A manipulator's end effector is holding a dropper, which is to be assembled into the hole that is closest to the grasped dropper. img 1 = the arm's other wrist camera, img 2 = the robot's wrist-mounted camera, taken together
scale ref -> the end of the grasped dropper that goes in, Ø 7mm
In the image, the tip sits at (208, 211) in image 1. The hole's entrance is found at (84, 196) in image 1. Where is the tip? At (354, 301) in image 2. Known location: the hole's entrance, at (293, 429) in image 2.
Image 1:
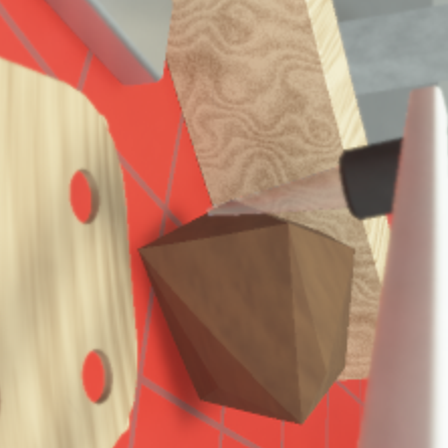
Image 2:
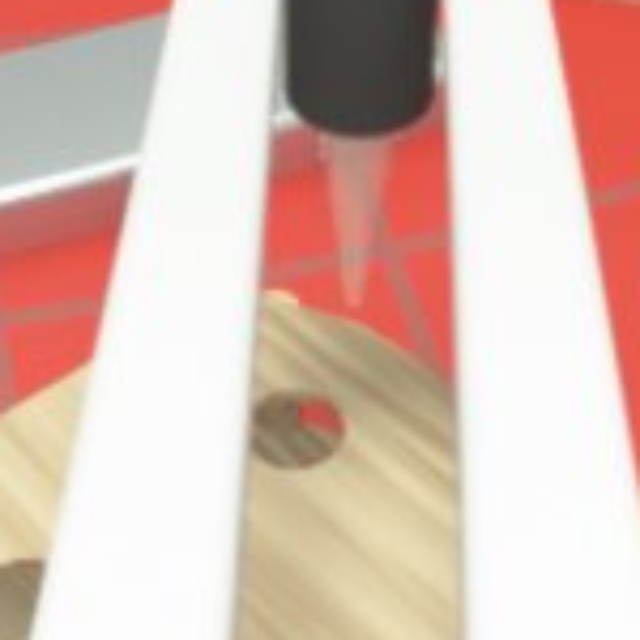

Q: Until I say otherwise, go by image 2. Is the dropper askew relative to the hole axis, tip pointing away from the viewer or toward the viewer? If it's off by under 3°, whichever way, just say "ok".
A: Toward

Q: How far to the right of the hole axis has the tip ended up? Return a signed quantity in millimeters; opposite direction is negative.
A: 5

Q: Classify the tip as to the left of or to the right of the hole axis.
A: Right
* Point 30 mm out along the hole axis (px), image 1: (249, 184)
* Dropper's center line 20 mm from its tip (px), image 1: (327, 190)
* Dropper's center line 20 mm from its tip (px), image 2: (358, 129)
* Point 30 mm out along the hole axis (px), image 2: (289, 240)
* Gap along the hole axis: 21 mm
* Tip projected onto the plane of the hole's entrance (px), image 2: (351, 426)
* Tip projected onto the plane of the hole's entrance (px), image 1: (98, 217)
